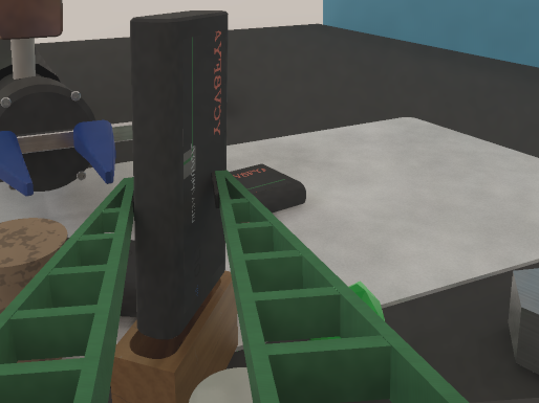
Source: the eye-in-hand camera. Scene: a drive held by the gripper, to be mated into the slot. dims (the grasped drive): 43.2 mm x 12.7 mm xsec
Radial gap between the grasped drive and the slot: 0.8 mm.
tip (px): (184, 296)
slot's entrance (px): (179, 309)
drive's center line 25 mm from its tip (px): (184, 216)
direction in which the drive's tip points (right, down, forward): [0.00, 0.98, 0.20]
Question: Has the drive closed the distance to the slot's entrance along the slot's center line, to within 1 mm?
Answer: no
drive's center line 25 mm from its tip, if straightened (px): (180, 217)
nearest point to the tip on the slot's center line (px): (178, 290)
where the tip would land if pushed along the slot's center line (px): (185, 316)
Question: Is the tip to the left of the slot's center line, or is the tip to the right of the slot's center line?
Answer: right
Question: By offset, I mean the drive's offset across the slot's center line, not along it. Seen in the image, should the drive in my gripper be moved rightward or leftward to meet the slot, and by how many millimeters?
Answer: Leftward, 1.9 mm
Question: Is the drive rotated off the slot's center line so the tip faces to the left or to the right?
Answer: left
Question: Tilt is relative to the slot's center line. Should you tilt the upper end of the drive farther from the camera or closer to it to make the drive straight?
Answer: closer
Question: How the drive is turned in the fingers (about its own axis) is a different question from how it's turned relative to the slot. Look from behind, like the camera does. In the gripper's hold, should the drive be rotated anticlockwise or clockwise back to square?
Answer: It should be rotated anticlockwise by 24 degrees.
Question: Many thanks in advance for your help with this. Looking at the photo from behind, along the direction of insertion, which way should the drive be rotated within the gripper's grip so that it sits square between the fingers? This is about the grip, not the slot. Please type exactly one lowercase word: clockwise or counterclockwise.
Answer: counterclockwise
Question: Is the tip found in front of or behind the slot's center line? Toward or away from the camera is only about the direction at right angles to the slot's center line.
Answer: in front
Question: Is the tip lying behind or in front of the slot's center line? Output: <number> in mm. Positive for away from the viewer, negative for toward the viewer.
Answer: -3.5
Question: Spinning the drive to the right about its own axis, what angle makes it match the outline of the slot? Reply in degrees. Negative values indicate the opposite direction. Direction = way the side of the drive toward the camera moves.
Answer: 0
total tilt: 3°
